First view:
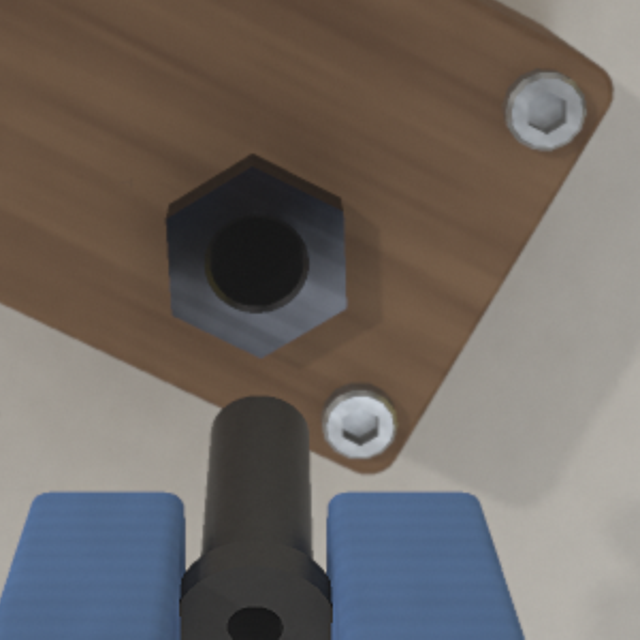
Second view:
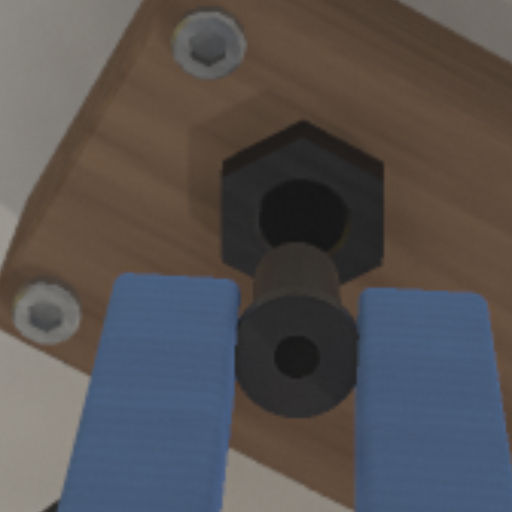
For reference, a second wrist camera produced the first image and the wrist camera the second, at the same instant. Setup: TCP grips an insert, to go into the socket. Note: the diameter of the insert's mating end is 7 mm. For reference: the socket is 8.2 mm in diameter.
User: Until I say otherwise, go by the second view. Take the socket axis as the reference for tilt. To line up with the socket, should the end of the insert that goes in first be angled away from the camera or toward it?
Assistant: toward
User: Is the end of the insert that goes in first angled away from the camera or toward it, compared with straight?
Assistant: away
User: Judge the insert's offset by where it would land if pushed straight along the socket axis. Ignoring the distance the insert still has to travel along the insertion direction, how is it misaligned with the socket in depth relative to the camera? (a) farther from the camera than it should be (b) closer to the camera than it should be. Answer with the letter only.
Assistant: b
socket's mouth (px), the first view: [256, 264]
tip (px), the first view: [259, 435]
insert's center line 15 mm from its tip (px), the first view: [255, 597]
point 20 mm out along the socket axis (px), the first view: [256, 362]
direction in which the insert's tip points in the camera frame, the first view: [0.02, -0.42, 0.91]
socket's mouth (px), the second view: [302, 222]
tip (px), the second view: [296, 283]
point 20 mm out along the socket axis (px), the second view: [296, 330]
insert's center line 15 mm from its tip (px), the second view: [296, 346]
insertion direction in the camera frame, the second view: [0.08, -0.36, 0.93]
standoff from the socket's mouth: 21.1 mm
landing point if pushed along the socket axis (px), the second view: [302, 173]
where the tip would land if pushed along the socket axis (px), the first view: [259, 319]
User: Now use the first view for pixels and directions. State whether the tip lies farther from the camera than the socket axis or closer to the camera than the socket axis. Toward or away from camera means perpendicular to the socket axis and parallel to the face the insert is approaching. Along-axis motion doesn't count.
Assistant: farther
